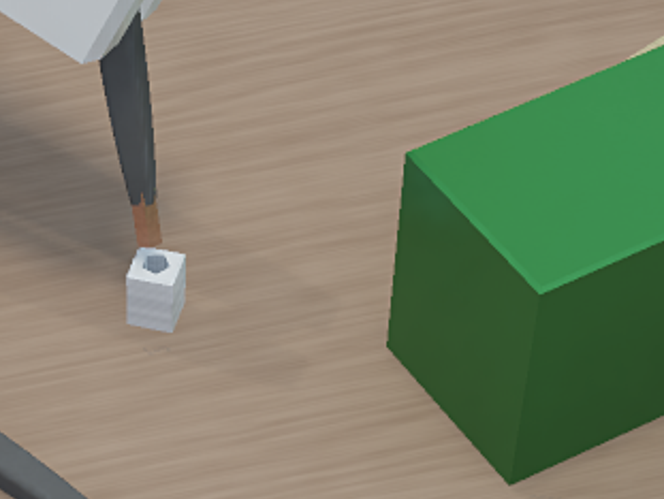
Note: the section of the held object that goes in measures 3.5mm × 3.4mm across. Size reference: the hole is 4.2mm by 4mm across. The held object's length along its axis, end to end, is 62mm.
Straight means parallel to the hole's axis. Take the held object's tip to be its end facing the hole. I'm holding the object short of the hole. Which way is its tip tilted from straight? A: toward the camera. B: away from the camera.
A
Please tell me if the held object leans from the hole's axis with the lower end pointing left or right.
right
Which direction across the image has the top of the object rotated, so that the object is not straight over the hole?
Left
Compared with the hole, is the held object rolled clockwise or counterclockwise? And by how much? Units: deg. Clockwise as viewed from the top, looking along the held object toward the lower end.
Hard to tell from this view: somewhere between 6° clockwise and 23° counterclockwise. A closer look or another angle would help.
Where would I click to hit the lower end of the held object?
x=150, y=243
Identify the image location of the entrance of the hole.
x=156, y=263
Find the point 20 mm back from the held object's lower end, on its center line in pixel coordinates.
x=130, y=114
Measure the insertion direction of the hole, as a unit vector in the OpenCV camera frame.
[0.06, 0.58, 0.81]
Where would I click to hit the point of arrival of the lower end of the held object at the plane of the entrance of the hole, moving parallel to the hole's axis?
x=150, y=260
